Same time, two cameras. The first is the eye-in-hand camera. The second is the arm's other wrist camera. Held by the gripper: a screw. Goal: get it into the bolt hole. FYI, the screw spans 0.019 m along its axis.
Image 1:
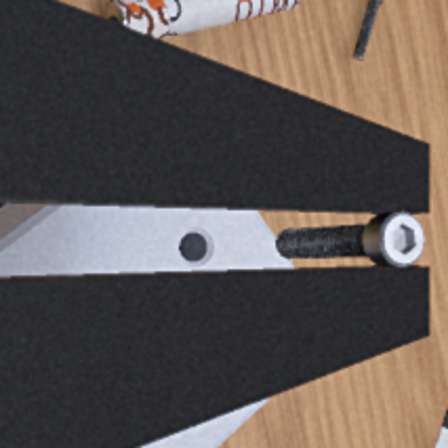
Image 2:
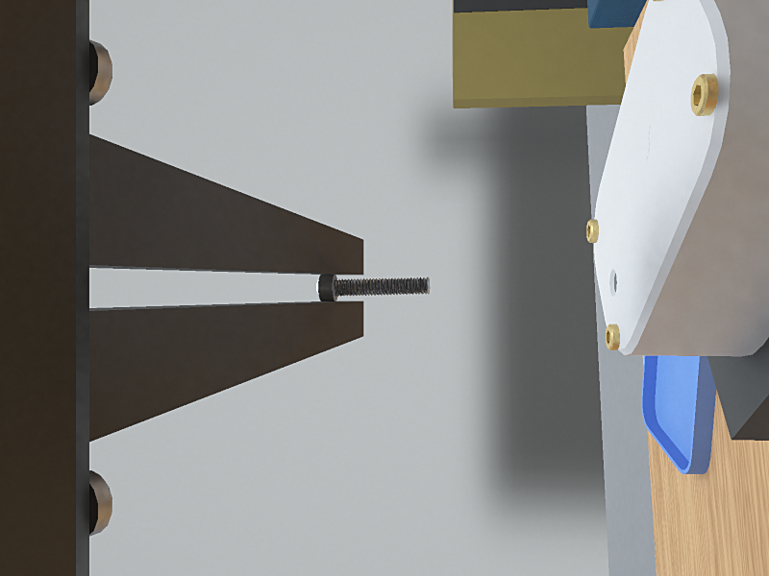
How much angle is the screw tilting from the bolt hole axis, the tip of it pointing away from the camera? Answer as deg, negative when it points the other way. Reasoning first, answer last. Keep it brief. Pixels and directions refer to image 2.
If it were straight, the screw would be seen about 91° from end-on
It's seen about 95° from end-on
Its tail end leans 95 - 91 = 4° away from the camera, so its tip points towards the camera
Answer: -4
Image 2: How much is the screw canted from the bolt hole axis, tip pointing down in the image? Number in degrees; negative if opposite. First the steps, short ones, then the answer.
Tip at (429, 285)
10 mm back along its center line: (369, 287)
If it were straight, that would be at (369, 285)
The difference has a component of 1.3 px down in the image
At about 5.95 px/mm, that's 1.3 / 5.95 = 0.2 mm
Its tail end leans asin(0.2 / 10) = 1° that way, so its tip points up in the image
Answer: -1
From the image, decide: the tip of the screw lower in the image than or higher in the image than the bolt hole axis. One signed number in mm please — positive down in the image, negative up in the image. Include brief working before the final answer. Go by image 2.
Tip at (429, 285), bolt hole at (613, 282)
Gap along the axis ≈ 30.7 mm
Pushed straight in, it lands at (619, 285)
Its miss has a component of 2.8 px down in the image
Scale that way ≈ 6.06 px/mm
Offset = 2.8 / 6.06 = 0.5 mm
Answer: 0.5
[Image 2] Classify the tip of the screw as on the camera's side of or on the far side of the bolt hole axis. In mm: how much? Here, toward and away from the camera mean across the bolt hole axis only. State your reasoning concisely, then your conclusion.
Image 2: tip at (429, 285), bolt hole at (613, 282)
Image 1: tip at (288, 243), bolt hole at (195, 247)
Let g be the gap along the axis, d the offset away from image 2's camera, and s the offset downward in image 2
s ≈ 0.5 mm
In image 2 it looks 28.8 mm out along the axis: 0.97 g + 0.25 d = 28.8
In image 1 it looks 8.6 mm out along the axis: 0.4 g + 0.92 d - 0.01 s = 8.6
Solving: g = 30.7 mm, d = -4.0 mm
Answer: camera's side, 4.0 mm
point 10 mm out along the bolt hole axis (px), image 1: (232, 247)
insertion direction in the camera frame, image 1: [-0.58, 0.00, 0.81]
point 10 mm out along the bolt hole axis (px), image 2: (552, 282)
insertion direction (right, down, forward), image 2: [1.00, 0.00, -0.09]
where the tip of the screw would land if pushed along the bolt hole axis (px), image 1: (162, 243)
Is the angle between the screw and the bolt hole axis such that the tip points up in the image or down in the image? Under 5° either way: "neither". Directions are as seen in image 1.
neither
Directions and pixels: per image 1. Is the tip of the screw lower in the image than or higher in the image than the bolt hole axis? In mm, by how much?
higher, 0.4 mm
